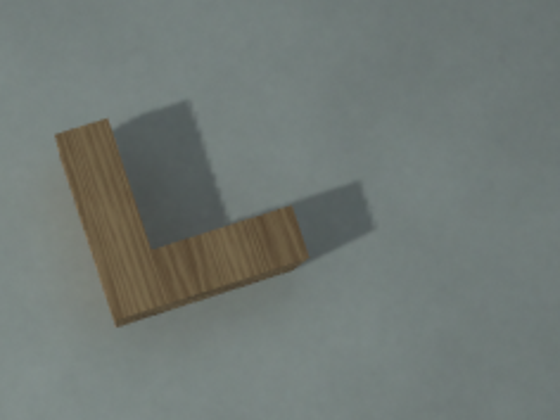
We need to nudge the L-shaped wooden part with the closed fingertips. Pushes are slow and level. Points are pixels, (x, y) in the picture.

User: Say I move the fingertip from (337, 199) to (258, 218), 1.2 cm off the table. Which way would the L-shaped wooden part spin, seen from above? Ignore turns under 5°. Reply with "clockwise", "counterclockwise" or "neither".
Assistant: neither
